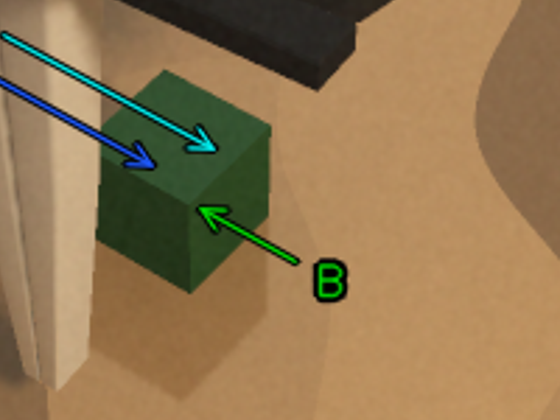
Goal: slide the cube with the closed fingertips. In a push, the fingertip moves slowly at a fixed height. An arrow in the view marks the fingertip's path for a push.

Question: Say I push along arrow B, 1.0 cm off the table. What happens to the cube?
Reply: It slides along with almost no turn.
